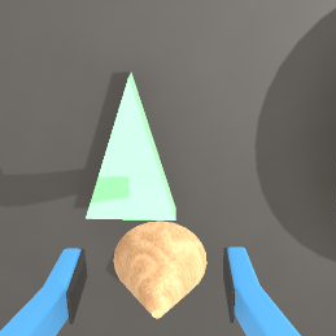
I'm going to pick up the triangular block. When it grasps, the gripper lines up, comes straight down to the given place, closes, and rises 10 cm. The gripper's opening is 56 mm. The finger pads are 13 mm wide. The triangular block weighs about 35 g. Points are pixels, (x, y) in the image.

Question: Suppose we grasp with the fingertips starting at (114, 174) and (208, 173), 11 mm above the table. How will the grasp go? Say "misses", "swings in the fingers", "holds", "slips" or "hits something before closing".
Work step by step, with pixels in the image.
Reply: Way in: a finger hits the triangular block at (110, 167).
Answer: hits something before closing
